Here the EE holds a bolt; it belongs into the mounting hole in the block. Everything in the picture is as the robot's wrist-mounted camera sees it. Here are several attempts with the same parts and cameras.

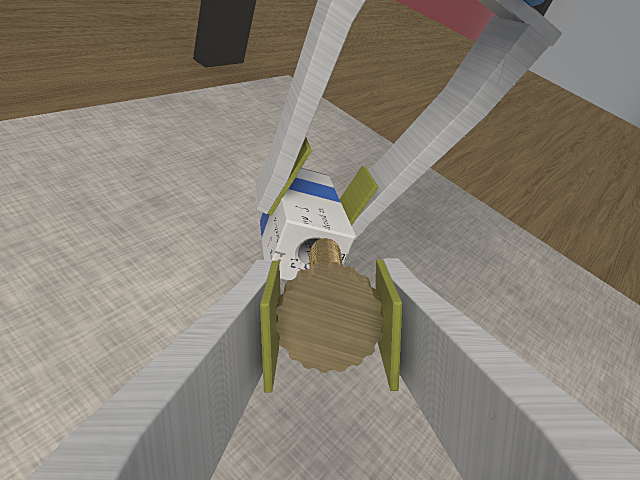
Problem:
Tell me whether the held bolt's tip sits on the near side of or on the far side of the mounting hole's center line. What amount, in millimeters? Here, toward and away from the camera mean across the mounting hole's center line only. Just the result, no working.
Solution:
1 mm to the near side
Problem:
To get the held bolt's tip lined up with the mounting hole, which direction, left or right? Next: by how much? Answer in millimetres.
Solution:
4 mm left

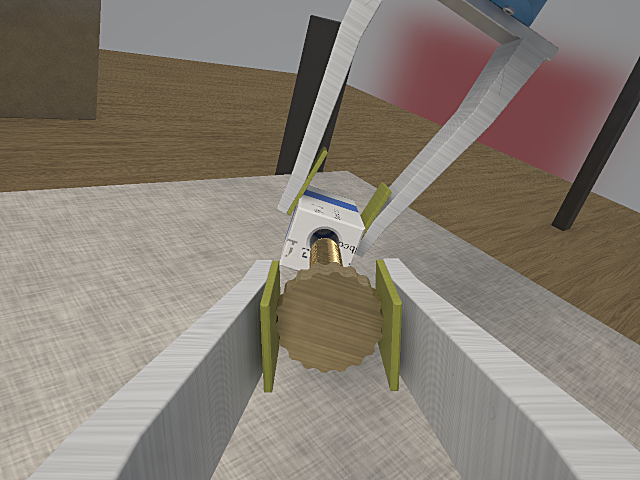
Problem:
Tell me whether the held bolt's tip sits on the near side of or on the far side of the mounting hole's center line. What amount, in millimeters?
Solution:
0 mm
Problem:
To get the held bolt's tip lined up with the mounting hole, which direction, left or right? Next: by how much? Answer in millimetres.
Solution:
0 mm

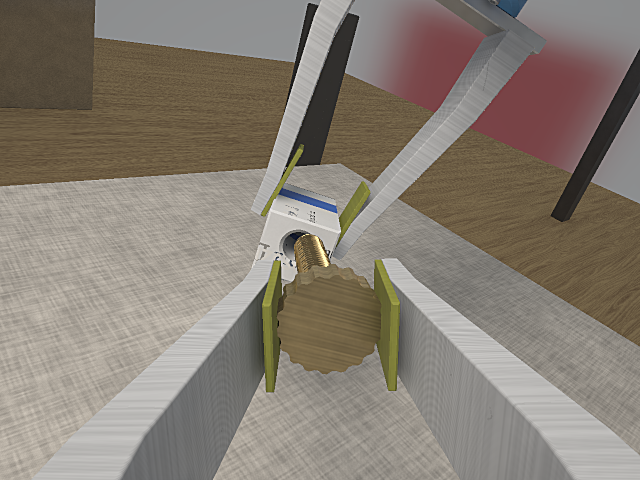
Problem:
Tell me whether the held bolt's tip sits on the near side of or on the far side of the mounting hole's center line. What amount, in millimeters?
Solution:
1 mm to the near side
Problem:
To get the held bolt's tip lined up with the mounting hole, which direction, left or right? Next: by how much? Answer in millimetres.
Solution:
4 mm left

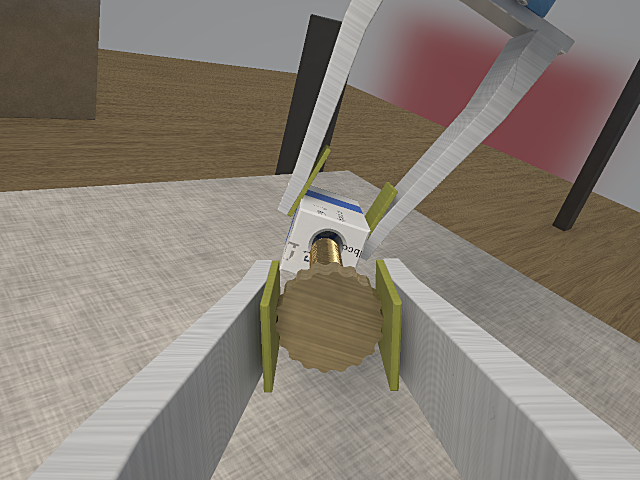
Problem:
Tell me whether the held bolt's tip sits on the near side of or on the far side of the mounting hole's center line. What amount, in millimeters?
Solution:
2 mm to the far side
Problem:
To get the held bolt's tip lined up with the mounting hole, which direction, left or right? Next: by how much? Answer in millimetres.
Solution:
1 mm right

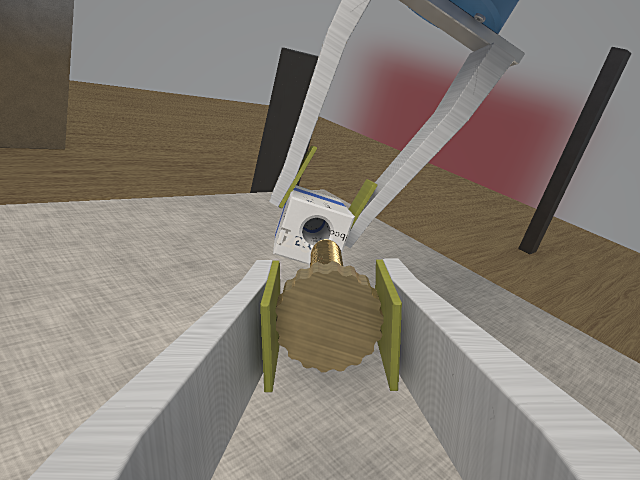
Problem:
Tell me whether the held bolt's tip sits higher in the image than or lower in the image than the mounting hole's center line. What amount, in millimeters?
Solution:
4 mm lower
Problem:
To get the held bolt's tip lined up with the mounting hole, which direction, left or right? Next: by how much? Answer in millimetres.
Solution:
2 mm left

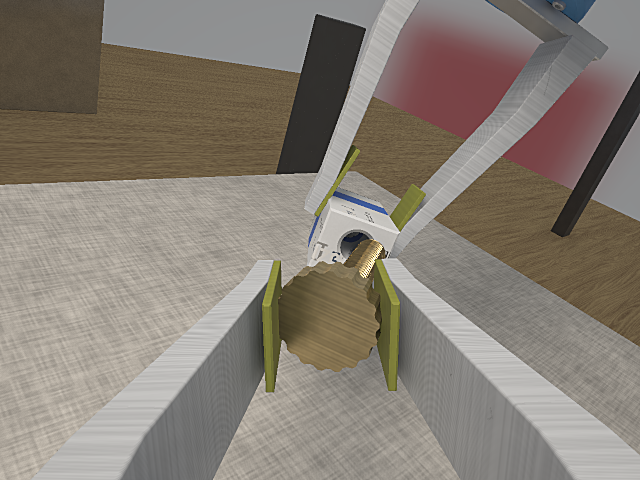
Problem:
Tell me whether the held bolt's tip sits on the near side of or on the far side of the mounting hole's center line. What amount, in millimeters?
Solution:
3 mm to the far side
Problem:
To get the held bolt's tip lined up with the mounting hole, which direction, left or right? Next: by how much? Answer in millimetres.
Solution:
5 mm left

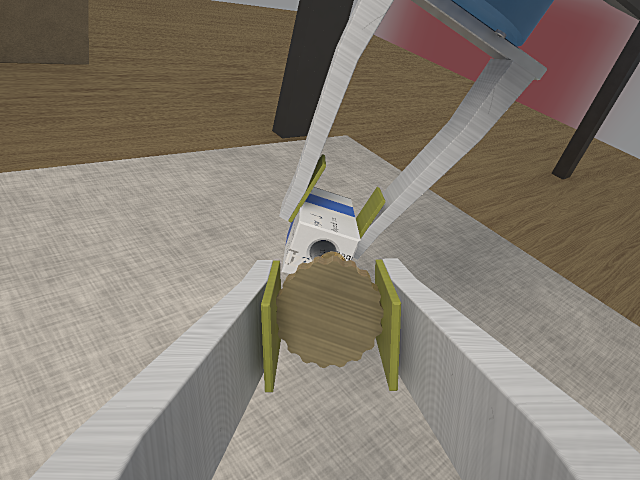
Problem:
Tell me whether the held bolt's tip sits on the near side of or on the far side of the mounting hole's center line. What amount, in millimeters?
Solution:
7 mm to the near side
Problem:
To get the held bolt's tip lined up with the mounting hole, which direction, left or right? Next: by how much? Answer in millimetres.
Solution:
4 mm left

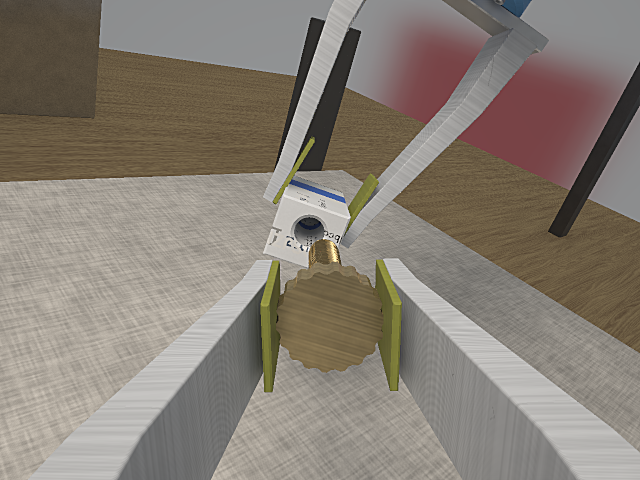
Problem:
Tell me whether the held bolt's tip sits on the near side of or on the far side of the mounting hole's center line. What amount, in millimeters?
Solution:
6 mm to the far side
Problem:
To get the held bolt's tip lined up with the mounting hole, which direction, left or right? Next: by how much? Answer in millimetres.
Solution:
6 mm left
